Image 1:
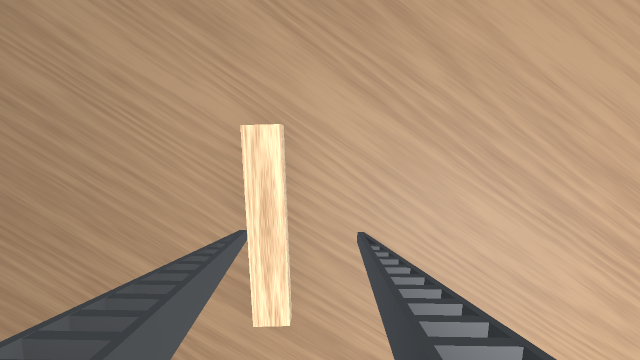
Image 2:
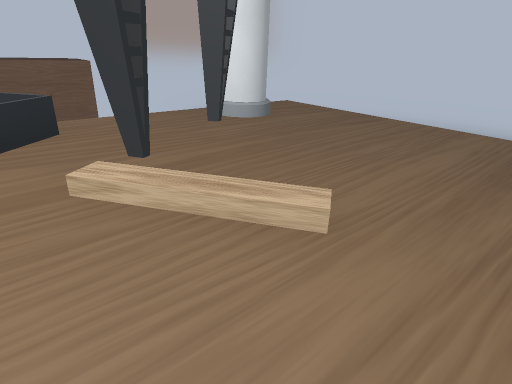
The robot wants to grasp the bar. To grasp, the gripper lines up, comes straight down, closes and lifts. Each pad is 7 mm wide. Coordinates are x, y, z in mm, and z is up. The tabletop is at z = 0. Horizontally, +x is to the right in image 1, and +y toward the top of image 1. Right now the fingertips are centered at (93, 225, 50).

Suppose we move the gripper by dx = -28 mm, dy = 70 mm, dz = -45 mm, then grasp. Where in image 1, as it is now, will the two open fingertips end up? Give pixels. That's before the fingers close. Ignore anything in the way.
(222, 125) and (313, 127)

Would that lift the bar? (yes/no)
yes
